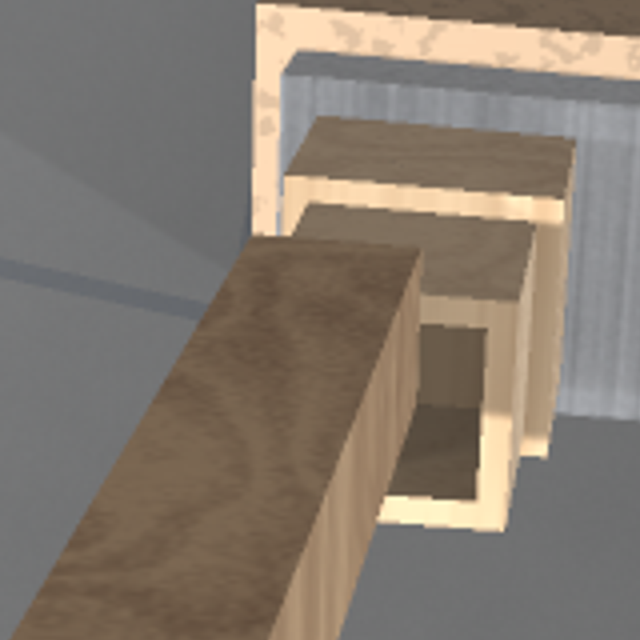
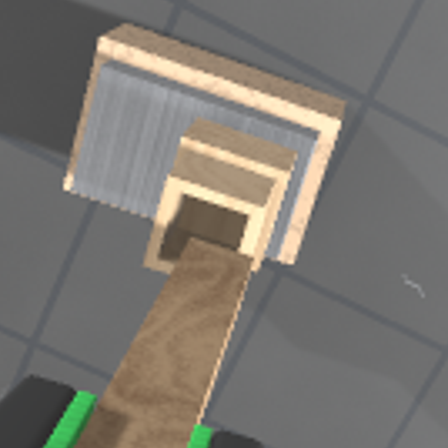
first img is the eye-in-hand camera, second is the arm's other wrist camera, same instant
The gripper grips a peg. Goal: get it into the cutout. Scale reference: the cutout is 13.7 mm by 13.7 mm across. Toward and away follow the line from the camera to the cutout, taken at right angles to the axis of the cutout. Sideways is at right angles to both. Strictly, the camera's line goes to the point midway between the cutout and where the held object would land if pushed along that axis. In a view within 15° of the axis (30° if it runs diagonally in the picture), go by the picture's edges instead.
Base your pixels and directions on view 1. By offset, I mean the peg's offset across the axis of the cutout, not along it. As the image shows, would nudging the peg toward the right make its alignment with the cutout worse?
No
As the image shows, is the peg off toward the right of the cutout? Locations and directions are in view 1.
No
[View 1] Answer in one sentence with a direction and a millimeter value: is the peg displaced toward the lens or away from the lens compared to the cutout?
It is displaced 5.1 mm toward the lens.
